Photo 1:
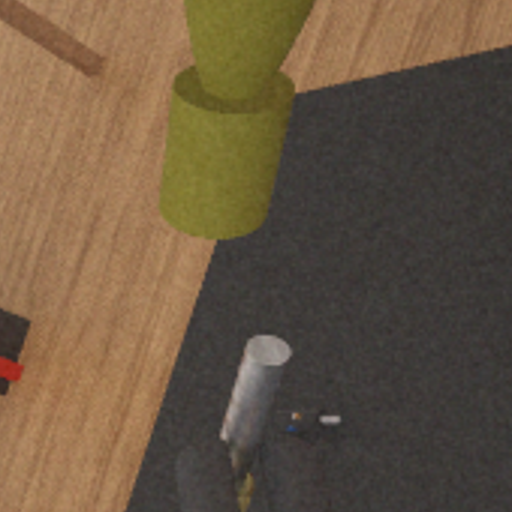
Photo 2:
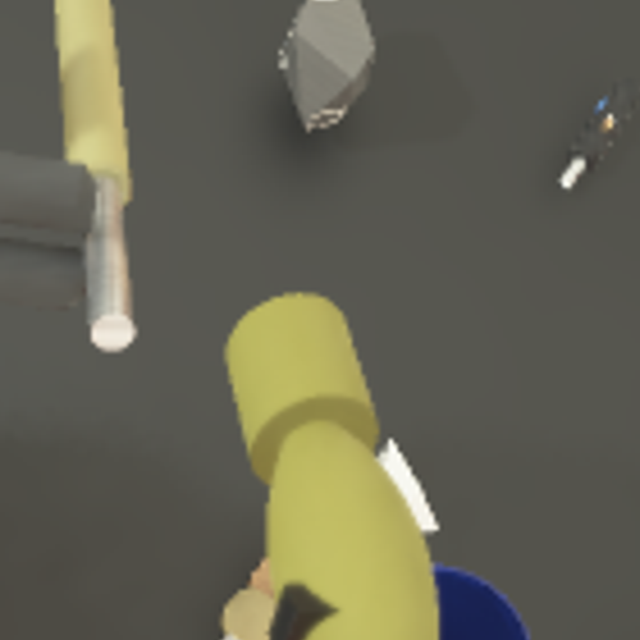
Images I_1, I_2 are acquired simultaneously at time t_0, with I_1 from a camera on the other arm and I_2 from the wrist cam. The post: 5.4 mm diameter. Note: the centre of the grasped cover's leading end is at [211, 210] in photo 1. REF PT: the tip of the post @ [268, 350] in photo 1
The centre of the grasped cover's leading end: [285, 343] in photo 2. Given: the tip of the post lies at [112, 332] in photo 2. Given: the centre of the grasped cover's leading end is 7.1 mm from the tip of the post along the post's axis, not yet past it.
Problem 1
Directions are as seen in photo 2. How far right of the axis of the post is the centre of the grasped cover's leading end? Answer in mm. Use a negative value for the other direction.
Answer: 20.2

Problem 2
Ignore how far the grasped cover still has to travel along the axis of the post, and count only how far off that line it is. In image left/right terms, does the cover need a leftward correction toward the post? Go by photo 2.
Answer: Yes

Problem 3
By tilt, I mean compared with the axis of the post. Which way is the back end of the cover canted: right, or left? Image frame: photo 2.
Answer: It's canted right.

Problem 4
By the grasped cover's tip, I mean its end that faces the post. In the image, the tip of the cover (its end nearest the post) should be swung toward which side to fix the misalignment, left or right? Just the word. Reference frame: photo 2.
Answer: right
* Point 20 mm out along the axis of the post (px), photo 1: [310, 217]
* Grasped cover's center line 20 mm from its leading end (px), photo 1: [237, 60]
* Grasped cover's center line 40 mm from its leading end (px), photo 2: [358, 606]
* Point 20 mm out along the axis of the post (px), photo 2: [123, 449]
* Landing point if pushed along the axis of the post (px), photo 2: [277, 304]
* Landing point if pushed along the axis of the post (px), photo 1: [203, 251]

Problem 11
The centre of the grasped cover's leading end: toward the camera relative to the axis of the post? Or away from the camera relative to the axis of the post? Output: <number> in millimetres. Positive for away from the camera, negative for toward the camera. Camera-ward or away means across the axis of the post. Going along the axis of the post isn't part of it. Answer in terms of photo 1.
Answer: 16.8

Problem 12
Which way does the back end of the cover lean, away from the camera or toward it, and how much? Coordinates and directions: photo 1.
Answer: Away from the camera, 2 degrees.

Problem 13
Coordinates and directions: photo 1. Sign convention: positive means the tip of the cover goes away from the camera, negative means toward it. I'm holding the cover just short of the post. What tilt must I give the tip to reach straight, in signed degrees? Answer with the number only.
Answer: 2
